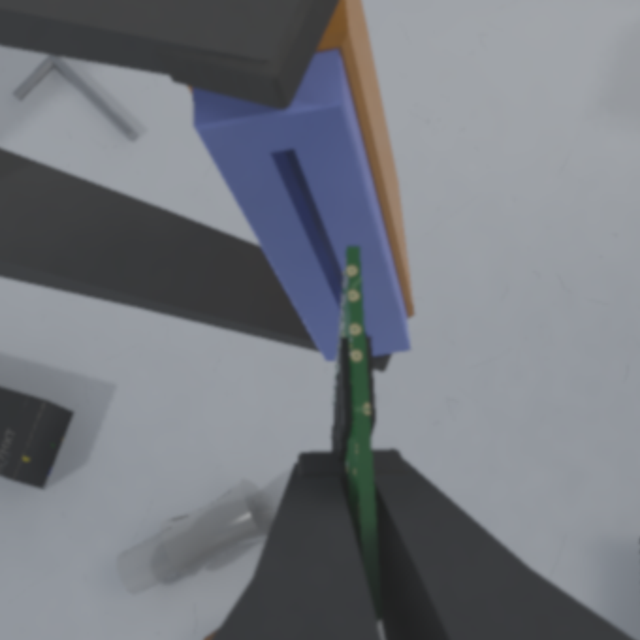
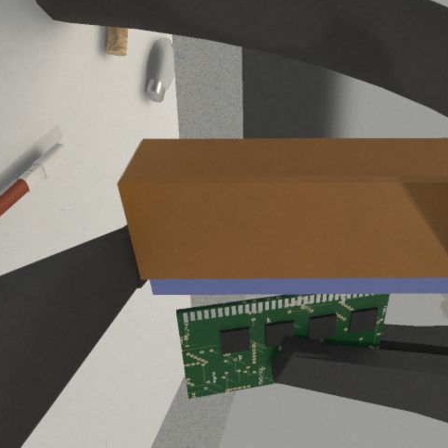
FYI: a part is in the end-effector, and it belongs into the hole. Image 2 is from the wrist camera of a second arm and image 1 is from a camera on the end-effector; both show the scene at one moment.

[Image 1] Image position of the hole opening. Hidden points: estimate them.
x=332, y=270
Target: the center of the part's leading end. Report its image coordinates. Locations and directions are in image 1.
x=342, y=339
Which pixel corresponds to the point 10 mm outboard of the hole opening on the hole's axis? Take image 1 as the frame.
x=337, y=332
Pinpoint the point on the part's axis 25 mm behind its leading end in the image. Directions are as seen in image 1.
x=351, y=506
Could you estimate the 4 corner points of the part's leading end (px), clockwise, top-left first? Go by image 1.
x=345, y=249, x=359, y=249, x=341, y=396, x=332, y=396
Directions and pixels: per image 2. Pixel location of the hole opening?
x=301, y=272
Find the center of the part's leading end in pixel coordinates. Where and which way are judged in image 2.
x=288, y=295
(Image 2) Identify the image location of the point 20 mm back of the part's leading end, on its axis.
x=286, y=339
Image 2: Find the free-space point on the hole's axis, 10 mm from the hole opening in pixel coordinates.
x=300, y=296
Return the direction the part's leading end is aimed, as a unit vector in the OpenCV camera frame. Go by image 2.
[0.02, -0.86, -0.50]
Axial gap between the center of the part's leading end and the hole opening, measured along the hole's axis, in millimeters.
10 mm
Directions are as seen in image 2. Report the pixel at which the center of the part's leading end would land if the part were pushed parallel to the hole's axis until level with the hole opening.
x=288, y=272
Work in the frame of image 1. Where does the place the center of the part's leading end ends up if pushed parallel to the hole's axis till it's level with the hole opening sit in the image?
x=337, y=280
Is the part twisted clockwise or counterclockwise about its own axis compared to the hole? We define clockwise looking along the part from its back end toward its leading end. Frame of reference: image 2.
clockwise
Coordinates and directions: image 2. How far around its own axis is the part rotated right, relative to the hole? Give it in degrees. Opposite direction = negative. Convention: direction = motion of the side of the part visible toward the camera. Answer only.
11
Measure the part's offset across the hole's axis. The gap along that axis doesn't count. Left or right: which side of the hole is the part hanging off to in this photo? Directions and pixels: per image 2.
left
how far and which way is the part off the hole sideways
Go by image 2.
4 mm left
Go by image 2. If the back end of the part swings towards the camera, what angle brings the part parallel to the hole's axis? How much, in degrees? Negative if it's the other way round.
-2
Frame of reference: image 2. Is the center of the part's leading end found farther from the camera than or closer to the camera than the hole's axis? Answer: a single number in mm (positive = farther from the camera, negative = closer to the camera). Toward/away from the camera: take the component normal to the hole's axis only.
0
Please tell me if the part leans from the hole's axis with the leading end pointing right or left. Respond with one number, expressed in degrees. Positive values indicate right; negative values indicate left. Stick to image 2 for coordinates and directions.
1
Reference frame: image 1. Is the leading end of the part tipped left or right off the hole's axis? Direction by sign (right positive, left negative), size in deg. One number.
2
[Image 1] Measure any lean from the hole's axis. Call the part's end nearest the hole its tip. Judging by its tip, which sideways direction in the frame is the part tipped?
Right
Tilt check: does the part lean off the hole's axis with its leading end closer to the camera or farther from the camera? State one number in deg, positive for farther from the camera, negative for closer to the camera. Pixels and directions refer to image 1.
-2
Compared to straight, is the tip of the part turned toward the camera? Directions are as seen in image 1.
Yes
